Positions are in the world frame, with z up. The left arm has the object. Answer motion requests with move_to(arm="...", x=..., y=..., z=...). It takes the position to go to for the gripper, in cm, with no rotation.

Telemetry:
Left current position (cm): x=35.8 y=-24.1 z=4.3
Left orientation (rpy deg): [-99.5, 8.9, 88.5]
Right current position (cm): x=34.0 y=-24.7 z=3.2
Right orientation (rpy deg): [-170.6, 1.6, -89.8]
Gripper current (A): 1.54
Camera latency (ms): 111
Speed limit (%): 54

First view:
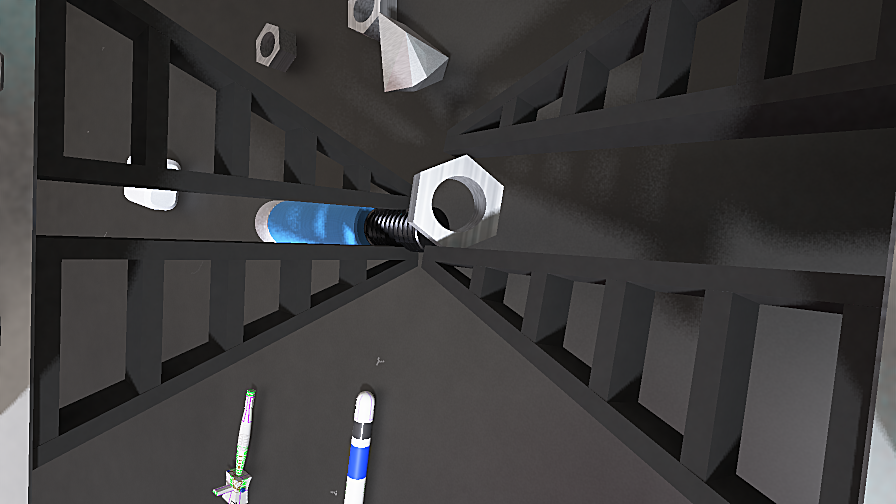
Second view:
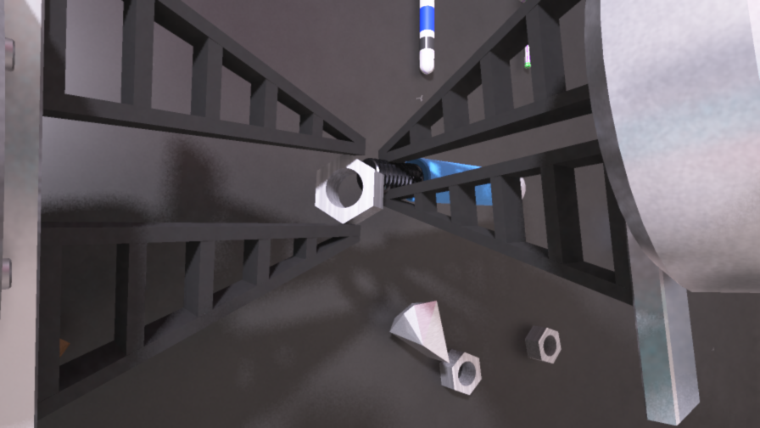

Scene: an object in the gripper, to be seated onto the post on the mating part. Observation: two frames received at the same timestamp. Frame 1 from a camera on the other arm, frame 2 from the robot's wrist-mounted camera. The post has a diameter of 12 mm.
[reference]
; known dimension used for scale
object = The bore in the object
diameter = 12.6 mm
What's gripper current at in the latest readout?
1.54 A

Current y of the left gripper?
-24.1 cm
